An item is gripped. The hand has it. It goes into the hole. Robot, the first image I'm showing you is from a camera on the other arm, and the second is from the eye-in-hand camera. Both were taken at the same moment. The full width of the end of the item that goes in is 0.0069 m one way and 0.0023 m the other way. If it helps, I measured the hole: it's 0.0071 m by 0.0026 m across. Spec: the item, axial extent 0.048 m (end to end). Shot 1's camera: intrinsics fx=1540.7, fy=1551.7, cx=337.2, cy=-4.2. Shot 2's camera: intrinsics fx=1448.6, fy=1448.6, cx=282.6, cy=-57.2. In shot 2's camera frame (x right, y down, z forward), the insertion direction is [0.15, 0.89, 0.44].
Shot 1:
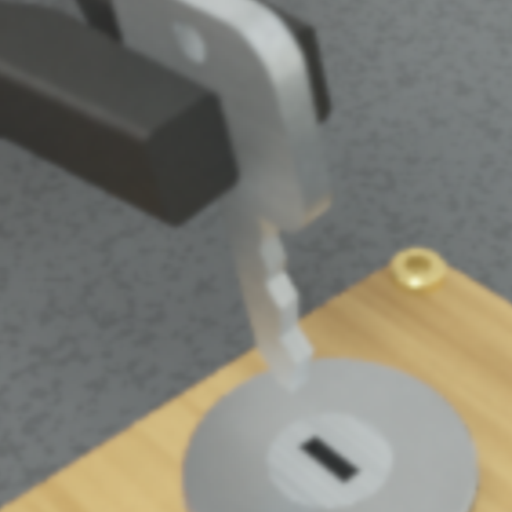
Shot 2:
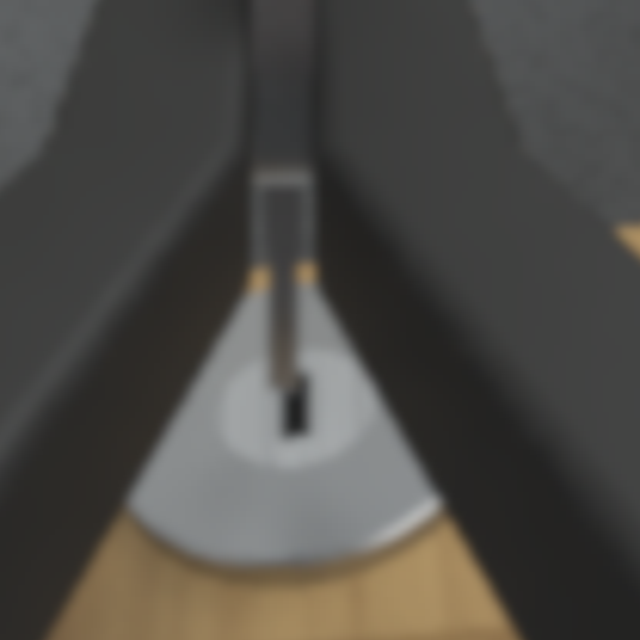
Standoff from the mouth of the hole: 7 mm

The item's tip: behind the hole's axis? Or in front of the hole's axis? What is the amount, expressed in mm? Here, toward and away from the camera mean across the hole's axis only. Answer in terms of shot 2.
In front, 5 mm

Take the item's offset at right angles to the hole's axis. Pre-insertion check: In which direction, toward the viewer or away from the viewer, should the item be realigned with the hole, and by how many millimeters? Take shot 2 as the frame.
Away from the viewer, 5 mm
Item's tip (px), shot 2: (283, 380)
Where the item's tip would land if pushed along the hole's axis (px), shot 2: (297, 451)
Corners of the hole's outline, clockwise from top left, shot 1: (297, 447), (315, 434), (362, 471), (344, 484)
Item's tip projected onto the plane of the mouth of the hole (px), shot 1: (296, 434)
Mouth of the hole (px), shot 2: (296, 405)
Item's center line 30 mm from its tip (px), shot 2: (283, 51)
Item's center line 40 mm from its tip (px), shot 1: (212, 66)
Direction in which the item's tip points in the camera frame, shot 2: [0.00, 0.87, 0.49]
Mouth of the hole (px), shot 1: (329, 459)
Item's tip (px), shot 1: (294, 381)
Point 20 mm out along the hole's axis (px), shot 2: (257, 207)

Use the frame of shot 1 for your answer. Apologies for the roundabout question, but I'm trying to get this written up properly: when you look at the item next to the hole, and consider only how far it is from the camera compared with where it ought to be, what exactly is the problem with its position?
It's too far from the camera

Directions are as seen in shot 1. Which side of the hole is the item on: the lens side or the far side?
the far side

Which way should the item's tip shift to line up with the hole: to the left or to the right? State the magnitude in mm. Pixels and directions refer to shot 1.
Right, 3 mm
